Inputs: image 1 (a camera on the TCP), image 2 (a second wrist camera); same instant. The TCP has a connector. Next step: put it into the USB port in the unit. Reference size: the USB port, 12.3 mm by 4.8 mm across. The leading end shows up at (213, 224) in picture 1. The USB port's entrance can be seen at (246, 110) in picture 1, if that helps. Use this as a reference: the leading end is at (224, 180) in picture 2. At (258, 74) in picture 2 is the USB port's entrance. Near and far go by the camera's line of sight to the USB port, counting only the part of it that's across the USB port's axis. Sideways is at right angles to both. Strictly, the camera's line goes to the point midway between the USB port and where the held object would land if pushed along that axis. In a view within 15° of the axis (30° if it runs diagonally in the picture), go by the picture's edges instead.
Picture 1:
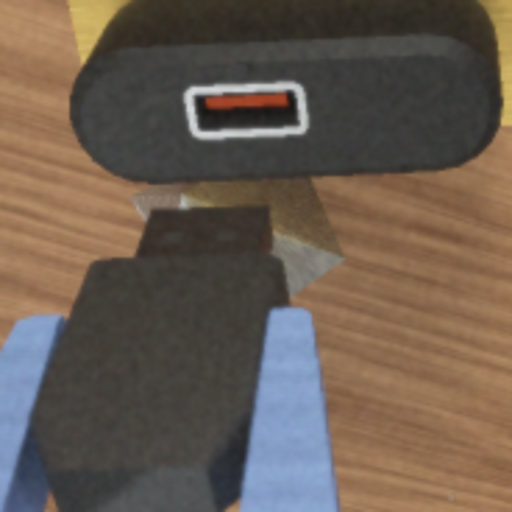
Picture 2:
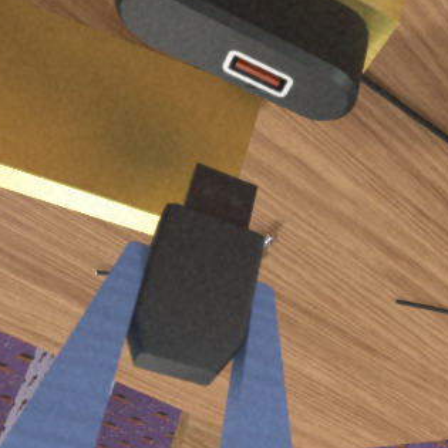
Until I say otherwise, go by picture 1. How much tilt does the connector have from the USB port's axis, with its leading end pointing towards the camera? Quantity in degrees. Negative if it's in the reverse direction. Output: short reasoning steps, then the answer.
If it were straight, the connector would be seen about 30° from end-on
It's seen about 34° from end-on
Its tail end leans 34 - 30 = 4° further from the camera, so its leading end points nearer to the camera
Final answer: 4
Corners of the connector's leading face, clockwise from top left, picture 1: (150, 207), (268, 203), (274, 241), (158, 245)
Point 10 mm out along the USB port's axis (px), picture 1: (236, 146)
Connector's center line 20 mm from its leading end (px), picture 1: (178, 344)
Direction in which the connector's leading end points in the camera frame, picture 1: [-0.02, -0.61, 0.79]
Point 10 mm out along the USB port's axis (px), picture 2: (247, 109)
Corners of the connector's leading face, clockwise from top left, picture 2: (197, 161), (258, 185), (250, 198), (191, 175)
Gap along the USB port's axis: 28.4 mm
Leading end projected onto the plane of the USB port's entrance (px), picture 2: (258, 74)
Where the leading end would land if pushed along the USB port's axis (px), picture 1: (246, 111)
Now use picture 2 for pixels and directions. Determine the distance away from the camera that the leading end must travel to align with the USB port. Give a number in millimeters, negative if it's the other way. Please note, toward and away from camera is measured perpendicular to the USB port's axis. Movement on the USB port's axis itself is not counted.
0.0
